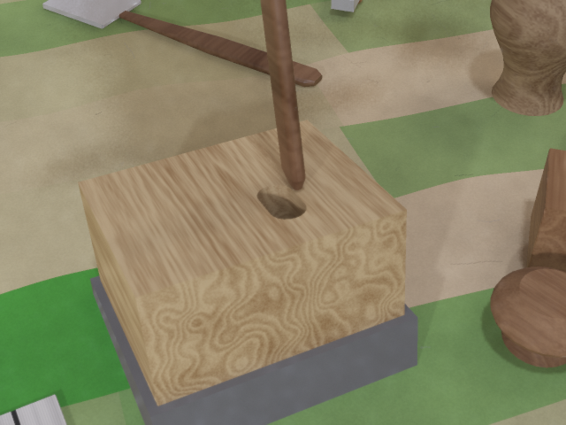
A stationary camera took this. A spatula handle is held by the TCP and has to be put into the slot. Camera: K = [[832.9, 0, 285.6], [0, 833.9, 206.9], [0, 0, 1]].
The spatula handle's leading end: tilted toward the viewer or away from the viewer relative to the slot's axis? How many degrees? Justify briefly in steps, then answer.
Leading end at [294, 184]
50 mm back along its center line: [274, 16]
If it were straight, that would be at [284, 19]
The difference has a component of 4.2 px away from the viewer
At about 1.38 px/mm, that's 4.2 / 1.38 = 3.0 mm
Its tail end leans asin(3.0 / 50) = 3° that way, so its leading end points toward the viewer
Answer: toward, 3°

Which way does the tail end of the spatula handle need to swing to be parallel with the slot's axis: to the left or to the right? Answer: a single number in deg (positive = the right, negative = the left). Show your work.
Leading end at [294, 184]
50 mm back along its center line: [274, 16]
If it were straight, that would be at [284, 19]
The difference has a component of 9.1 px to the left
At about 3.85 px/mm, that's 9.1 / 3.85 = 2.4 mm
Its tail end leans asin(2.4 / 50) = 3° that way, so its leading end points to the right
Answer: 3

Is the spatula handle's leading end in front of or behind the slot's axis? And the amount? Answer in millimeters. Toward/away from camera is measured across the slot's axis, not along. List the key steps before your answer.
Leading end at [294, 184], slot at [281, 201]
Gap along the axis ≈ 0.4 mm
Pushed straight in, it lands at [295, 185]
Its miss has a component of 15.0 px away from the viewer
Scale that way ≈ 1.86 px/mm
Offset = 15.0 / 1.86 = 8.1 mm
Answer: behind, 8.1 mm

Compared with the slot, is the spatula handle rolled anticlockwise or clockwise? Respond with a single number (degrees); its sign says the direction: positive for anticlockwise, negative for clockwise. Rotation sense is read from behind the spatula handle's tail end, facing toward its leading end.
-7
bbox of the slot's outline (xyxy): [257, 185, 306, 219]
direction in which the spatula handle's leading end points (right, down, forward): [0.11, 0.86, 0.50]
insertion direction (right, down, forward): [0.06, 0.83, 0.55]
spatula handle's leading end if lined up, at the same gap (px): [281, 200]
